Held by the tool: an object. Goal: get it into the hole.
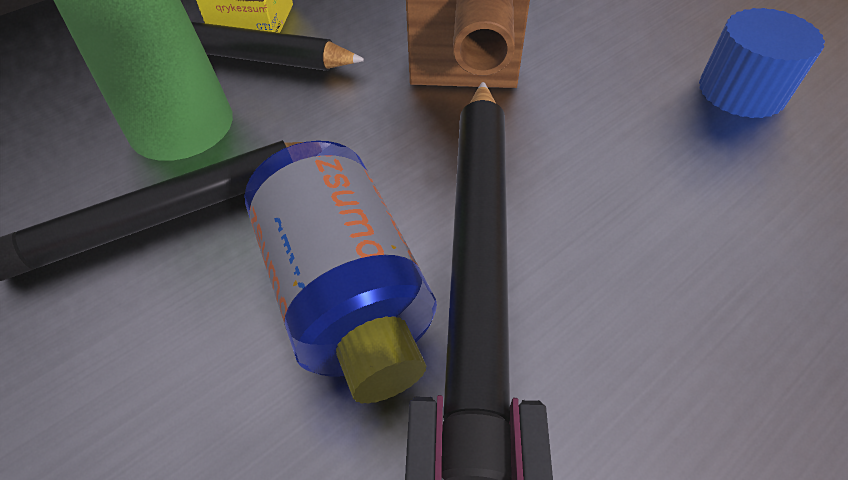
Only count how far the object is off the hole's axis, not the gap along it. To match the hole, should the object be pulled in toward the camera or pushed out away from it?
Pushed out
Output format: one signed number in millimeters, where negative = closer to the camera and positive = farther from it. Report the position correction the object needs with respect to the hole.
1.0
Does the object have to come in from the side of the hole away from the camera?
No
